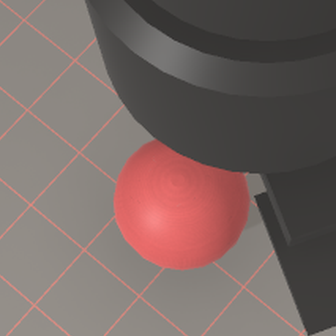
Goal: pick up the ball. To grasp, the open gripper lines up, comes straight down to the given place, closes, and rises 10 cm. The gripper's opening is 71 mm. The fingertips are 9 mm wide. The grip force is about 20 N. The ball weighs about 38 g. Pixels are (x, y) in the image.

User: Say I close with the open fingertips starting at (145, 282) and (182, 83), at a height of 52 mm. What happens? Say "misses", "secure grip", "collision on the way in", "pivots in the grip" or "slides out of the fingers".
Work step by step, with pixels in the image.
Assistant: Way in: clear.
Between the pads: nothing. They close 2 mm short of it.
Answer: misses
